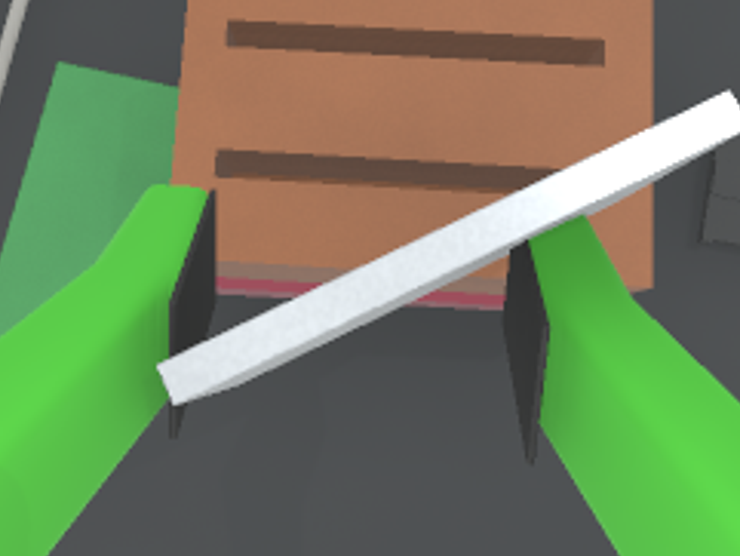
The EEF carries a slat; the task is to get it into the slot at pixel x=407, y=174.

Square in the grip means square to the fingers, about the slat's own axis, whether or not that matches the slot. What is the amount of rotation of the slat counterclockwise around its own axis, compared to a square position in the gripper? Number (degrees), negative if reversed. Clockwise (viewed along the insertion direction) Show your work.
Across its leading end, its midline runs from [415, 268] to [427, 293]
Square in the fingers, that would run from [422, 266] to [420, 294]
So it's rolled about 29° counterclockwise
Answer: 29
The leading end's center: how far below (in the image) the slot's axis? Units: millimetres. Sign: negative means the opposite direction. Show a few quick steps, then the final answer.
Leading end at [421, 280], slot at [407, 174]
Gap along the axis ≈ 11.3 mm
Pushed straight in, it lands at [417, 285]
Its miss has a component of 111.0 px down in the image
Scale that way ≈ 5.75 px/mm
Offset = 111.0 / 5.75 = 19.3 mm
Answer: 19.3
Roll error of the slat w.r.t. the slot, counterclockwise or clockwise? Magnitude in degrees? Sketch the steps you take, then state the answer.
Across its leading end, its midline runs from [415, 268] to [427, 293]
Matched to the slot, that would run from [422, 266] to [420, 294]
So it's rolled about 29° counterclockwise
Answer: 29° counterclockwise
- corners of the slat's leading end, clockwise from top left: [226, 358], [599, 178], [613, 203], [238, 385]
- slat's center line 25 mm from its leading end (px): [431, 270]
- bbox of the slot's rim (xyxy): [213, 148, 603, 200]
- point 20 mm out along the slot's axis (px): [413, 154]
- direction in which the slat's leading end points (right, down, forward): [0.04, 0.21, 0.98]
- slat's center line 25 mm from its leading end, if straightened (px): [431, 268]
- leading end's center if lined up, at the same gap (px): [410, 163]
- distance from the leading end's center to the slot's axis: 19.3 mm
